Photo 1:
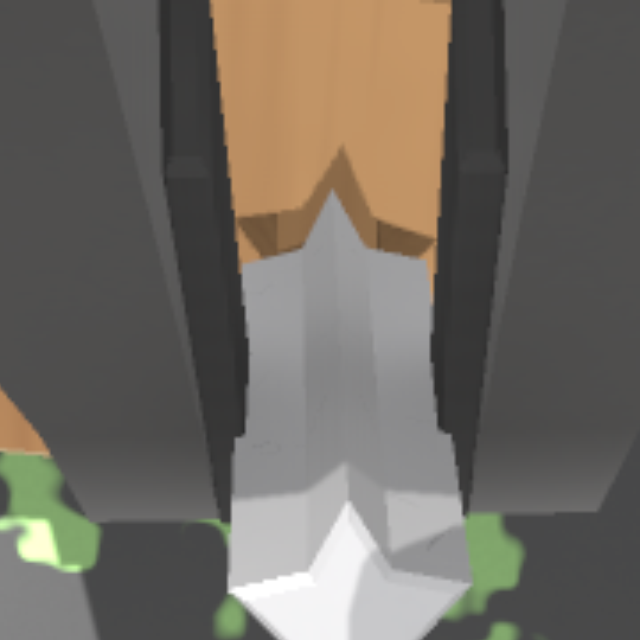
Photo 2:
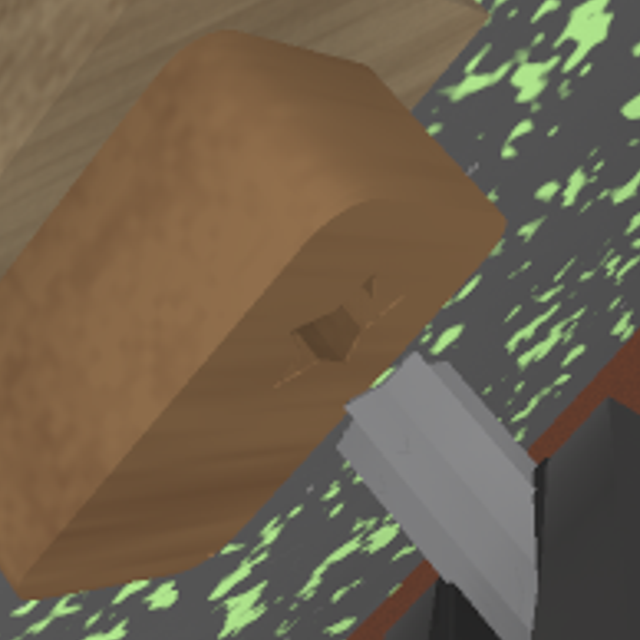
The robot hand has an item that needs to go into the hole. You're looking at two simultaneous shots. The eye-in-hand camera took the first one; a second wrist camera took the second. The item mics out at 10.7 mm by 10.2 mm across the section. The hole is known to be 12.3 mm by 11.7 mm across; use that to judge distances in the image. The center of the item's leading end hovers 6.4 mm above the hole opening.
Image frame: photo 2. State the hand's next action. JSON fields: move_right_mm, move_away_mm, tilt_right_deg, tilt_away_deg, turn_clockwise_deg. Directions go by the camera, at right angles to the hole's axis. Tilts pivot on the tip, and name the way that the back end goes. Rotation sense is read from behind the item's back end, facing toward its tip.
{"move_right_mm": 0.3, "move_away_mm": 0.6, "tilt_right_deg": 0, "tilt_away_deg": 0, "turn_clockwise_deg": 7}
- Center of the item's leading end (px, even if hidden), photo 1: (335, 291)
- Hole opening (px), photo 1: (332, 265)
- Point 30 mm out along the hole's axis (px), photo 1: (342, 476)
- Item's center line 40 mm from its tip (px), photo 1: (351, 619)
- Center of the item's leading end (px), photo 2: (385, 393)
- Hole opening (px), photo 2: (339, 330)
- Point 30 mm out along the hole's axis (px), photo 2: (593, 632)
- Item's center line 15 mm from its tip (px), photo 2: (512, 544)
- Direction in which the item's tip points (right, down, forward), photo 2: [-0.62, -0.65, 0.43]
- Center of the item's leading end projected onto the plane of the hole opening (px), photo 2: (334, 331)
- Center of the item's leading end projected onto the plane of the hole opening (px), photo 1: (333, 253)
